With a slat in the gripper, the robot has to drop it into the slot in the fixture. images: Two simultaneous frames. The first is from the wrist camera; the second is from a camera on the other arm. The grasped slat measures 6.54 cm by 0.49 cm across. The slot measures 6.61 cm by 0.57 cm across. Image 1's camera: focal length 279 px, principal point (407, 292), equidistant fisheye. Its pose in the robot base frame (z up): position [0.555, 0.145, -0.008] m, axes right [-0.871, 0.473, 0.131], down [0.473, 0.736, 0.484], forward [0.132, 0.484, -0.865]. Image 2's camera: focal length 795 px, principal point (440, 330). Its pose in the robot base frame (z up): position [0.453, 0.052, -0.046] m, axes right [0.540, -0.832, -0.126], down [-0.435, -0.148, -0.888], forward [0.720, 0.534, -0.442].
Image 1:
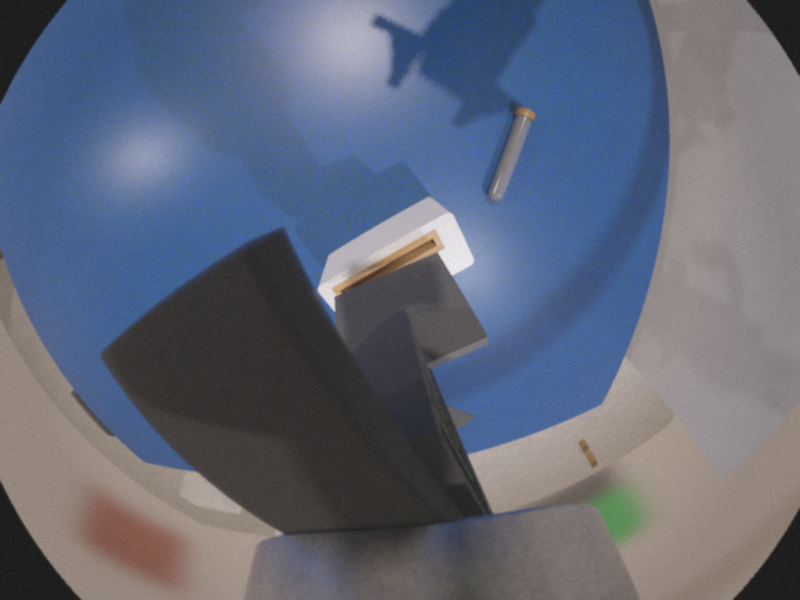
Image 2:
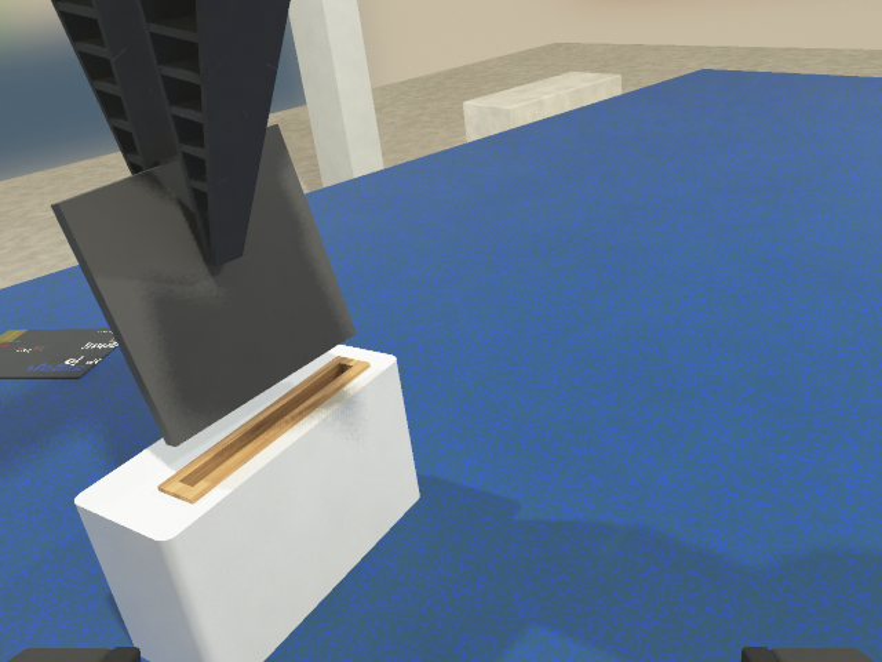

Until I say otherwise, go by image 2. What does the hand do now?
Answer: Tilt the slat's rear end 8 degrees to the right and 10 degrees toward the viewer, pivoting on its leading end. Roll it 7 degrees anticlockwise, as seen from its rear end. Move the slat 1.1 mm to the left and 0.8 mm toward the viewer. Then guide it straight in.
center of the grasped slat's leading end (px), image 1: (386, 277)
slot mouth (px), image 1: (387, 268)
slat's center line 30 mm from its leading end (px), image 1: (397, 312)
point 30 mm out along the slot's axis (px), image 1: (391, 292)
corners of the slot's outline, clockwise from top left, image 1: (339, 291), (433, 238), (437, 246), (344, 297)
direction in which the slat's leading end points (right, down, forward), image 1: [-0.23, -0.63, 0.74]
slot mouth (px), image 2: (274, 418)
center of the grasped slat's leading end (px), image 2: (269, 384)
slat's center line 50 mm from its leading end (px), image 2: (198, 217)
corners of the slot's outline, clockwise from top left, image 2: (177, 481), (339, 362), (353, 365), (192, 487)
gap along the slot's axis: 10.3 mm
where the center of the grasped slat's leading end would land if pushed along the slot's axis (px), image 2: (277, 415)
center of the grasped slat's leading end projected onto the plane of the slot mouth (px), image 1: (385, 269)
